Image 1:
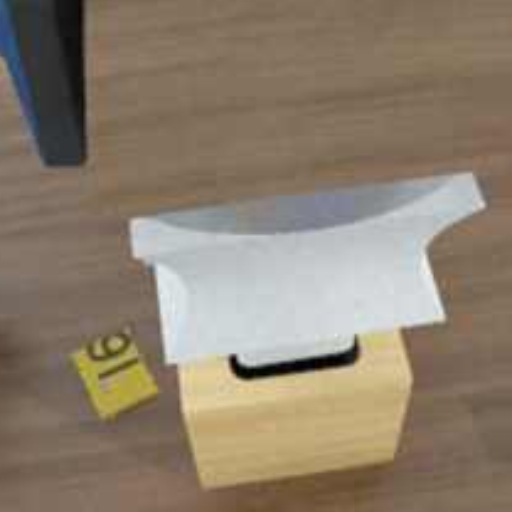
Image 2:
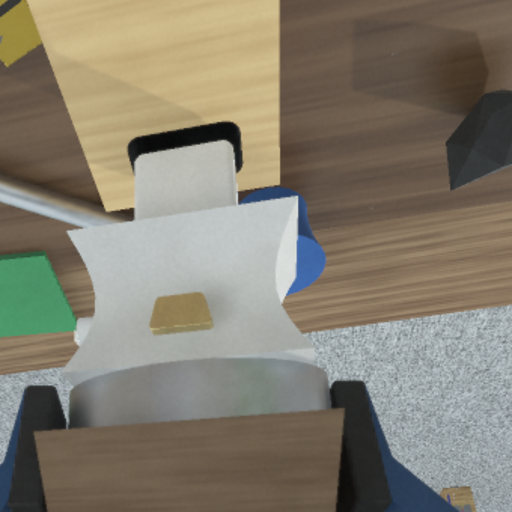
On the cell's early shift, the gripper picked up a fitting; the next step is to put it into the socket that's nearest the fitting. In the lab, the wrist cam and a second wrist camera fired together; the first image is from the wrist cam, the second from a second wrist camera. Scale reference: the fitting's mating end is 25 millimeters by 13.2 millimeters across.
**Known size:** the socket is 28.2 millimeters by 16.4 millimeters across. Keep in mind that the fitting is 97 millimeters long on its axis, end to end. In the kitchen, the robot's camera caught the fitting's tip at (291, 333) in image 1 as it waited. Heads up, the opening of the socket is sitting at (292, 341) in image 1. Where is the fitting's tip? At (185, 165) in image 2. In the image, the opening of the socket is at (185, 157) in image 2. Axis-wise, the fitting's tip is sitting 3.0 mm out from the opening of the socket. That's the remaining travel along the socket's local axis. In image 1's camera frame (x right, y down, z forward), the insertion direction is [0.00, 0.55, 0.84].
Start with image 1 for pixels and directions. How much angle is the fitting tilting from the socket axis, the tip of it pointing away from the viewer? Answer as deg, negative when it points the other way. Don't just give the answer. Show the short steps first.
If it were straight, the fitting would be seen about 35° from end-on
It's seen about 28° from end-on
Its tail end leans 35 - 28 = 7° toward the viewer, so its tip points away from the viewer
Answer: +7
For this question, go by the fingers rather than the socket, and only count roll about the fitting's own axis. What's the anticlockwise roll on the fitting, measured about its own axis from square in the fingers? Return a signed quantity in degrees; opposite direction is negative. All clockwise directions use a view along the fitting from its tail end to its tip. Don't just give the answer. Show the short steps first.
Across its tip, its midline runs from (238, 341) to (345, 324)
Square in the fingers, that would run from (237, 333) to (346, 333)
So it's rolled about 10° anticlockwise
Answer: +10
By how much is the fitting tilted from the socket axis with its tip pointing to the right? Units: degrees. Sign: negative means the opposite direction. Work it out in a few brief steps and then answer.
Tip at (291, 333)
50 mm back along its center line: (293, 191)
If it were straight, that would be at (291, 164)
The difference has a component of 1.9 px to the right
At about 6.02 px/mm, that's 1.9 / 6.02 = 0.3 mm
Its tail end leans asin(0.3 / 50) = 0° that way
Answer: 0
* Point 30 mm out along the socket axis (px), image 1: (291, 252)
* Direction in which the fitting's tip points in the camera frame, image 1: [-0.01, 0.44, 0.90]
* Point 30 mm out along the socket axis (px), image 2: (188, 246)
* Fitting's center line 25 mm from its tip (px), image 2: (188, 248)
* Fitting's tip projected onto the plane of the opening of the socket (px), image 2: (185, 157)
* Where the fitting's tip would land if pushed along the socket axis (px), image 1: (292, 340)
